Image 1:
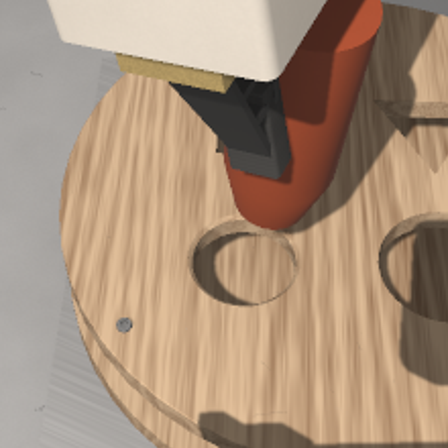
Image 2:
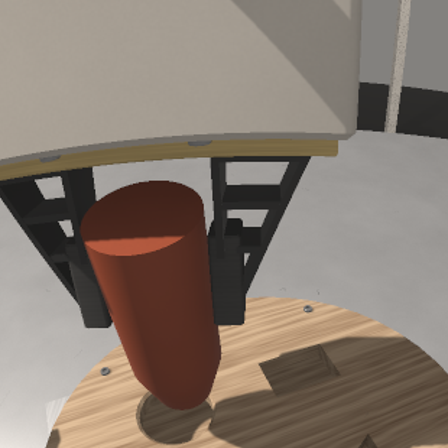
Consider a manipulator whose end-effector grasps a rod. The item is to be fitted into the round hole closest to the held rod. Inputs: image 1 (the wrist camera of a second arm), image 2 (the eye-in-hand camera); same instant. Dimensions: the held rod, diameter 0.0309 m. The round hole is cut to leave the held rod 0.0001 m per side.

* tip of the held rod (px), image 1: [270, 199]
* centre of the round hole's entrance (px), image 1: [244, 258]
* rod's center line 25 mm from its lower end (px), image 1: [283, 144]
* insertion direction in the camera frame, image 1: [-0.01, 0.62, 0.78]
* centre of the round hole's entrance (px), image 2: [175, 410]
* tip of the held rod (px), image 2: [184, 385]
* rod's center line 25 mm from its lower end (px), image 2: [172, 343]
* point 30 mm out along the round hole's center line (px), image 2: [162, 362]
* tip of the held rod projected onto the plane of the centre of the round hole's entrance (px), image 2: [192, 419]
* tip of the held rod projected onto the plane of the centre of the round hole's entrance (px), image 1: [268, 245]
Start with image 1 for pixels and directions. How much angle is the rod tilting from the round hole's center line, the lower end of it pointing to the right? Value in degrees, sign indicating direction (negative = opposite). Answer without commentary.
-6
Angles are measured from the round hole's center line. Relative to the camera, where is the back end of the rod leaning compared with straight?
Toward the camera
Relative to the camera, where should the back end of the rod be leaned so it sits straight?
Away from the camera
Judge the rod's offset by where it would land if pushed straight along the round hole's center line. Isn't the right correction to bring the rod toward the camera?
Yes
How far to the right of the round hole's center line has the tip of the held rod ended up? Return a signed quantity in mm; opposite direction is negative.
+7.0
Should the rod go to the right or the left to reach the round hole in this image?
The left
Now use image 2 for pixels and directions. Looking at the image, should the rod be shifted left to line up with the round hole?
Yes
